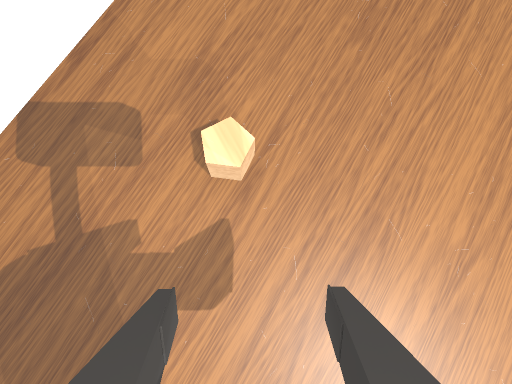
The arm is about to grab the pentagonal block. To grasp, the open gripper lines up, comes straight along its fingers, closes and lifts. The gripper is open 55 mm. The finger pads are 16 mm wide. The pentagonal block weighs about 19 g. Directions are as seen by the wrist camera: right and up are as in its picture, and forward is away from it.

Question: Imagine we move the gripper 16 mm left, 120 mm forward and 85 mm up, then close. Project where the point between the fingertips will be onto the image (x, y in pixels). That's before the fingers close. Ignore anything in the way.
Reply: (231, 130)

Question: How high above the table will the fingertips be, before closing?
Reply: 28 mm

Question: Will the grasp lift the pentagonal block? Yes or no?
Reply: Yes

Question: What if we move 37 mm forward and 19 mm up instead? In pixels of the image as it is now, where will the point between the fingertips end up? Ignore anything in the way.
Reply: (252, 238)

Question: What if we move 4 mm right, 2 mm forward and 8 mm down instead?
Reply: (263, 322)
